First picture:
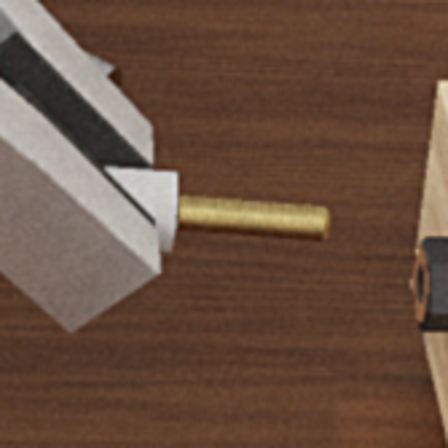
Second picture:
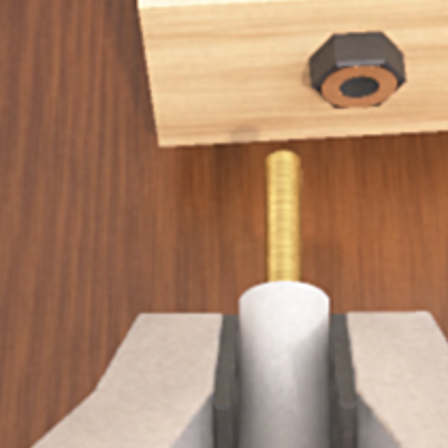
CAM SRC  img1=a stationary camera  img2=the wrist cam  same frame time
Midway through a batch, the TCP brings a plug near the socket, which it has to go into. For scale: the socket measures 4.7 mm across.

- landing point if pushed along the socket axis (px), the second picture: (277, 83)
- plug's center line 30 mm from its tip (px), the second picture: (284, 410)
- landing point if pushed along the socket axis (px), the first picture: (410, 225)
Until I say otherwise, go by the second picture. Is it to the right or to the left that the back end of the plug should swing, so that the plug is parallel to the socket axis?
right
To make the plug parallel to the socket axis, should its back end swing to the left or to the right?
right
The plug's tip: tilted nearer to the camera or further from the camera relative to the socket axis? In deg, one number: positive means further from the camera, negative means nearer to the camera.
+3
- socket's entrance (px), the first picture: (420, 284)
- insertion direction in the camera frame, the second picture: [-0.06, -0.88, 0.47]
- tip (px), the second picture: (282, 157)
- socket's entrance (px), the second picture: (359, 87)
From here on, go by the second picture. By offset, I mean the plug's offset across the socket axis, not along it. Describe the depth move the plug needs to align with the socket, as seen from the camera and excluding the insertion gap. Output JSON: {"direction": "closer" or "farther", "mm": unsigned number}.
{"direction": "farther", "mm": 2.3}
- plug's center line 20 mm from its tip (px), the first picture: (155, 211)
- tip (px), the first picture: (327, 224)
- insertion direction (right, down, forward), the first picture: [1.00, 0.00, 0.07]
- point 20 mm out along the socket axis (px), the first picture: (246, 283)
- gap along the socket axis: 9.7 mm
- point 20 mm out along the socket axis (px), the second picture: (375, 242)
